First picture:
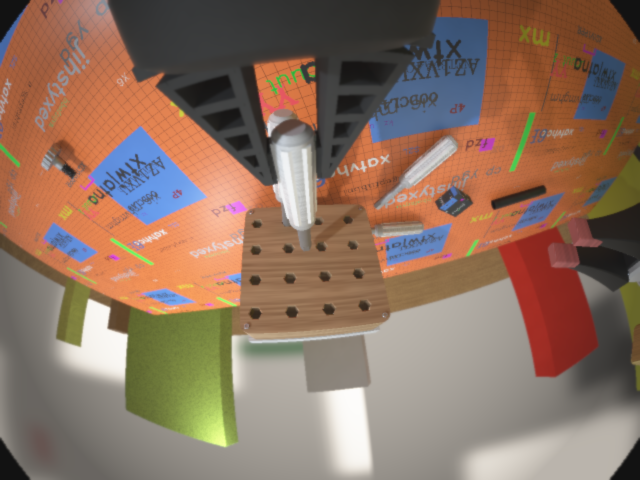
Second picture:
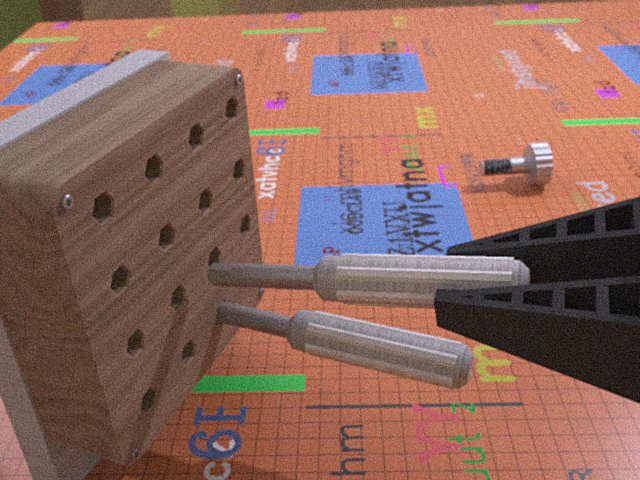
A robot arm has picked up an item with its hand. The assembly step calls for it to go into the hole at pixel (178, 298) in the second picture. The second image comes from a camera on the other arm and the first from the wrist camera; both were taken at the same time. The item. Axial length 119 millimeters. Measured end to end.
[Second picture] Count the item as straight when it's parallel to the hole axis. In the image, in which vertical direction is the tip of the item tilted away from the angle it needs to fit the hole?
Down

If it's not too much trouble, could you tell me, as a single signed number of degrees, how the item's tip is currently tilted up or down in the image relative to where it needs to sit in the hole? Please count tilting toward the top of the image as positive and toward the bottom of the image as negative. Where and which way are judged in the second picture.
-9°

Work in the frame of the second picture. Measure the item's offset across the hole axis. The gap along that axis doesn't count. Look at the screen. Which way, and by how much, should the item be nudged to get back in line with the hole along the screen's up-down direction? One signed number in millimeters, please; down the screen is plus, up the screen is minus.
+11.9 mm

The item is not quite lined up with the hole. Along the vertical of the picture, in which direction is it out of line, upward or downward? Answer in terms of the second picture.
Upward

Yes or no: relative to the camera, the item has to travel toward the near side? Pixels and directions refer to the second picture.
Yes
